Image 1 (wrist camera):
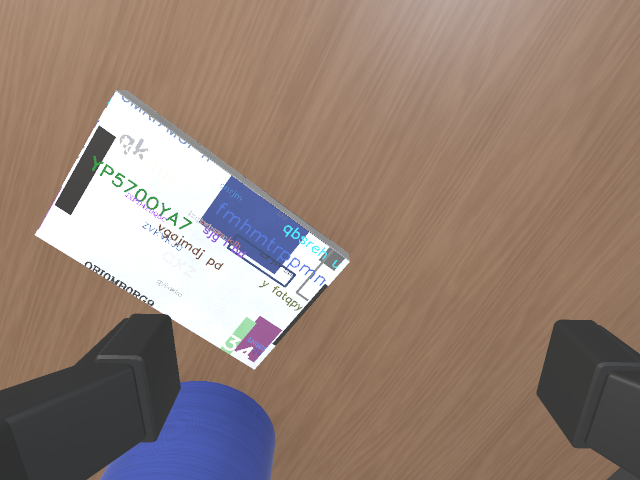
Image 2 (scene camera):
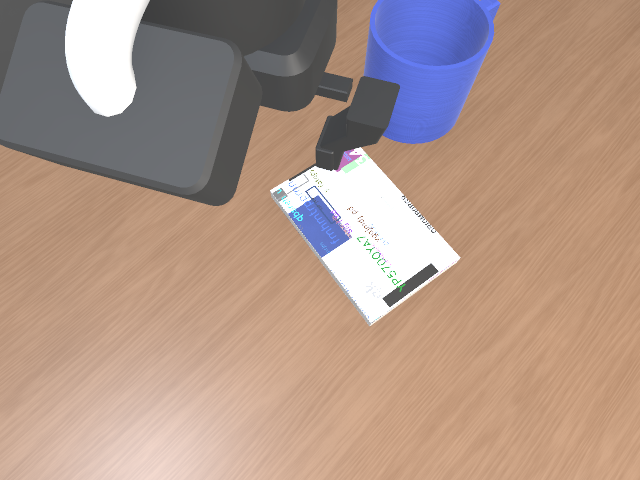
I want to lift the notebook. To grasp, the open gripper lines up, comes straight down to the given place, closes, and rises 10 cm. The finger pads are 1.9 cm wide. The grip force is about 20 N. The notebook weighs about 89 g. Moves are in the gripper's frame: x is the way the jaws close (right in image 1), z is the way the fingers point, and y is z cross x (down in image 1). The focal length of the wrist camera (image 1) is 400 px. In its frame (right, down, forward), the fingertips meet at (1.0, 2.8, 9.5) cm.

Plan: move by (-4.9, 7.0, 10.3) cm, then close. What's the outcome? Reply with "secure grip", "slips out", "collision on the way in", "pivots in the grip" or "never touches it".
slips out

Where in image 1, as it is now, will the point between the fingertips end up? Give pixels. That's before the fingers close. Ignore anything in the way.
(246, 342)

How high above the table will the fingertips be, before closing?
0.7 cm

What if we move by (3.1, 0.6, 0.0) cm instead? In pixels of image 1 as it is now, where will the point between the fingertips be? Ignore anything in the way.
(487, 377)
